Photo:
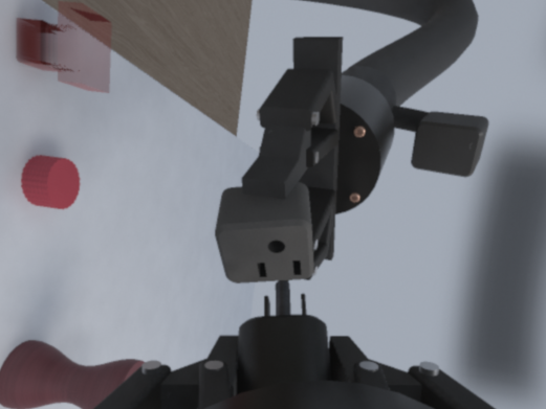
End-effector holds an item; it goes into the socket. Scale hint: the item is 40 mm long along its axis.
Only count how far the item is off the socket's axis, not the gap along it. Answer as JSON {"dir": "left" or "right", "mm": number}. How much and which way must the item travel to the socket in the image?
{"dir": "left", "mm": 2.0}

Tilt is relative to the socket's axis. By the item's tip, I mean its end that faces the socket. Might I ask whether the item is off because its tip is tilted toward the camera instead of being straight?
Yes

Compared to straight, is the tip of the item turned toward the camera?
Yes

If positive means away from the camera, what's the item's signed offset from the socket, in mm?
+4.9 mm

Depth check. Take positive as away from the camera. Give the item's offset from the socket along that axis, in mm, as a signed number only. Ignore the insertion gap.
+4.9
